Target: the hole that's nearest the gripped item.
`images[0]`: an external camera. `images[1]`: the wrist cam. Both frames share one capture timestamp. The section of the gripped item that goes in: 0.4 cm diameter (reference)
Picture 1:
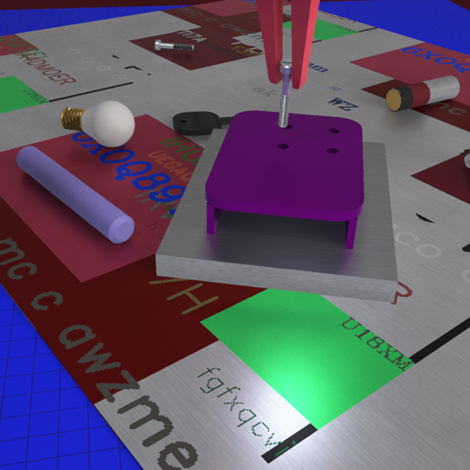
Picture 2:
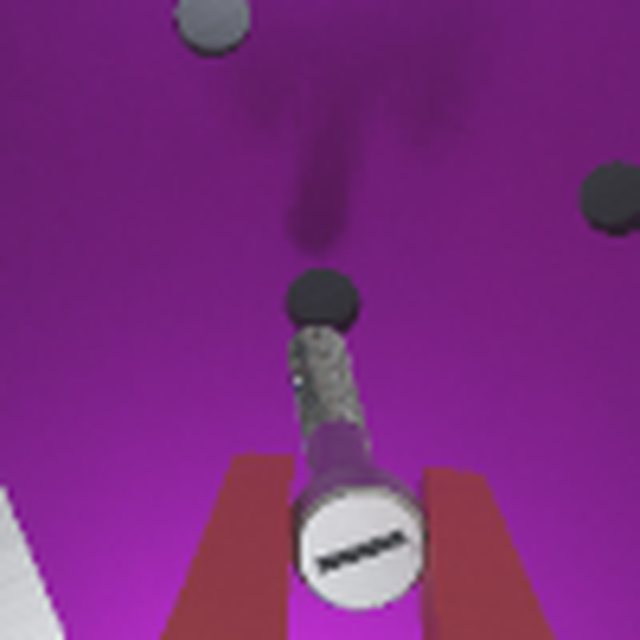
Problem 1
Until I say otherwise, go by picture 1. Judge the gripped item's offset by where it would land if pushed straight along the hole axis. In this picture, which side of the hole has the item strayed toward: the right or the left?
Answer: It has strayed toward the left.
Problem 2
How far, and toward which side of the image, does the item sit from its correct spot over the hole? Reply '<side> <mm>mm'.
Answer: left 0.7mm
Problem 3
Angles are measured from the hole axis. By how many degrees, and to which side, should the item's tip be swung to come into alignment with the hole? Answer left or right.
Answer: 2 degrees, right
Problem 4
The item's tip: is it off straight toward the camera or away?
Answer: Away, by 8°.
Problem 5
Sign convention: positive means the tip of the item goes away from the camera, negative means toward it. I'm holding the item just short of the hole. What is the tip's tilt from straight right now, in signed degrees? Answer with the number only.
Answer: 8
